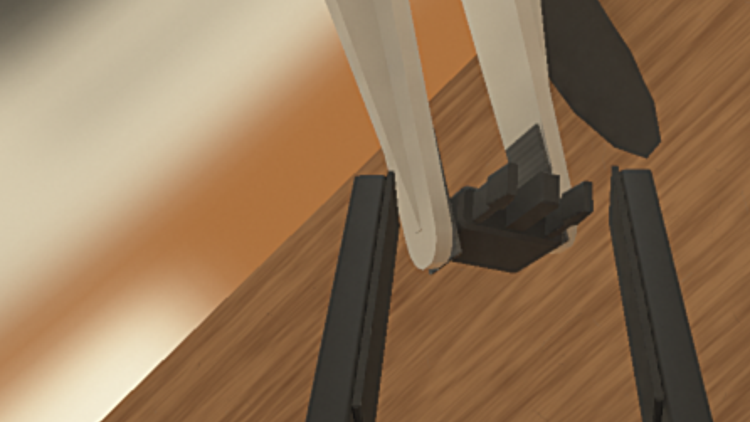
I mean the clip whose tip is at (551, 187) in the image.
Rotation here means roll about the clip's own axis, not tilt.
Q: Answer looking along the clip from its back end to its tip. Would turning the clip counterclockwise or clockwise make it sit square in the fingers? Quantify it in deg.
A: Clockwise, 17°

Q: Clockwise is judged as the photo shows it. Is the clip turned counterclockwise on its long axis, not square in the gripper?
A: No
